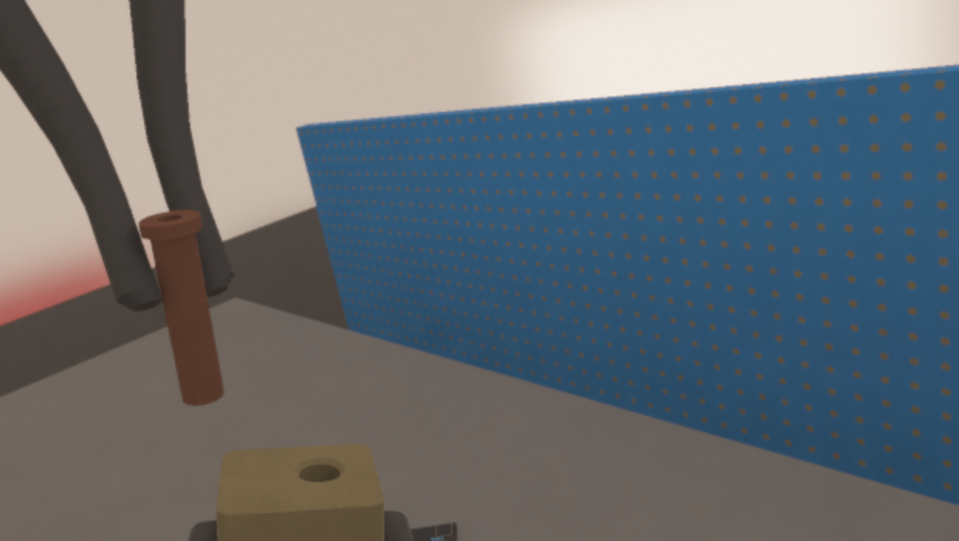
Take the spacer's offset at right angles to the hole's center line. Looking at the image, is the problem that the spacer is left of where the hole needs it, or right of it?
It's left of it.
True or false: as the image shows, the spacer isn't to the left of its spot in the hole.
False
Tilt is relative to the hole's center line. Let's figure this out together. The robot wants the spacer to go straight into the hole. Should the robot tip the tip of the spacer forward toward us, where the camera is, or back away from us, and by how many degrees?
Forward toward us, 5 degrees.
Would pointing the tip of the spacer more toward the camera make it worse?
No
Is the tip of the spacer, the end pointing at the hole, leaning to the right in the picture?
Yes
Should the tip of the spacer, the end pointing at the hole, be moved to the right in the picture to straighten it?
No
